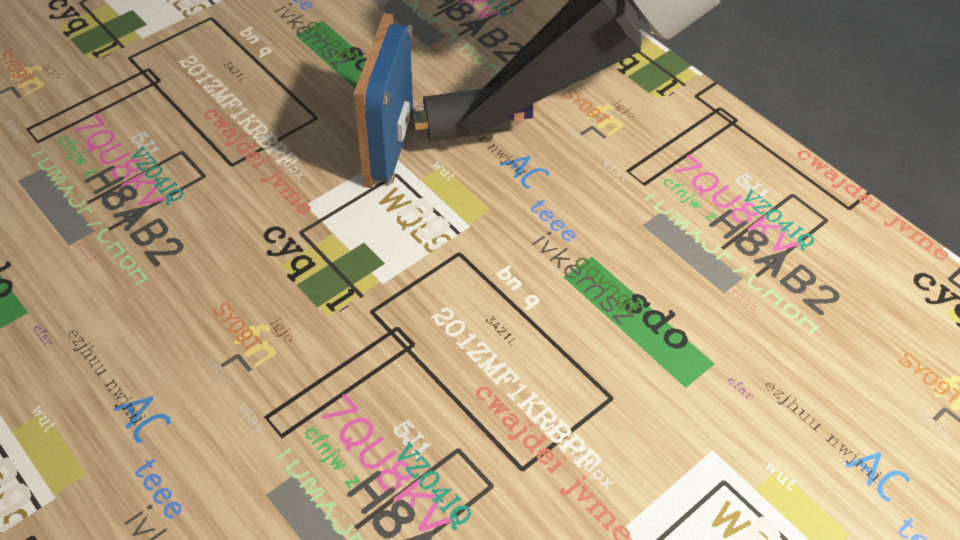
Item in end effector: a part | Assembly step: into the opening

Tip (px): x=414, y=120
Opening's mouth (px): x=405, y=121
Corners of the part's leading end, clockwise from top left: x=412, y=112, x=415, y=123, x=415, y=129, x=413, y=117
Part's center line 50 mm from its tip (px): x=499, y=109
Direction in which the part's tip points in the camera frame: [-0.98, 0.15, -0.10]
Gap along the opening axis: 4.8 mm
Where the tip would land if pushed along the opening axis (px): x=405, y=119
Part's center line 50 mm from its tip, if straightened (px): x=499, y=133
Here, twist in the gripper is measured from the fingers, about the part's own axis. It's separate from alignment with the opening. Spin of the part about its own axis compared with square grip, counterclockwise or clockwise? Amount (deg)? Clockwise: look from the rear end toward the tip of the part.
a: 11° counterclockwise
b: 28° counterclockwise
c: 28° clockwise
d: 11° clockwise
b
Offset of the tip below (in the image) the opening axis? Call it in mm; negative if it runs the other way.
-1.3
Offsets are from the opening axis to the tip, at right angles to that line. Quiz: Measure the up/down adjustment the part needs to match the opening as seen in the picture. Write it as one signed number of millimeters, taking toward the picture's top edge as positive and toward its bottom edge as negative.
-1.3 mm
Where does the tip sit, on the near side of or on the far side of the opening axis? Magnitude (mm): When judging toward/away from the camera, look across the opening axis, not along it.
Unclear from this view: probably between 6.0 mm to the near side and 7.0 mm to the far side. A closer look or another angle would help.
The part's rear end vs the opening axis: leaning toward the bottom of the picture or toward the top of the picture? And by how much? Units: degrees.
Up, 16°
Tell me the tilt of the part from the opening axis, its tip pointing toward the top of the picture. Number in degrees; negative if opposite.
-16
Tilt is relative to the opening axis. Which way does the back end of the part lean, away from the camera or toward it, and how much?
Away from the camera, 14 degrees.
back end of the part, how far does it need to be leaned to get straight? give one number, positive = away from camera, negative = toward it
-14°
